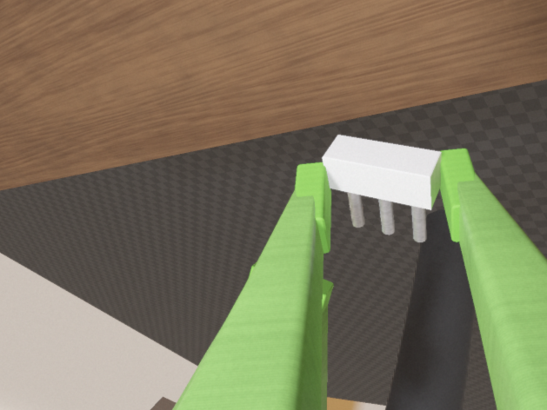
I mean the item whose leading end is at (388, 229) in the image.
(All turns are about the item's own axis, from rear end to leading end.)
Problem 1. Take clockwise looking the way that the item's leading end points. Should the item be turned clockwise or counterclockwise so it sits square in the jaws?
Counterclockwise
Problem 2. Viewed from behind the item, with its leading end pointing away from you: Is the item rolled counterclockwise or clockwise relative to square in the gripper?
Clockwise
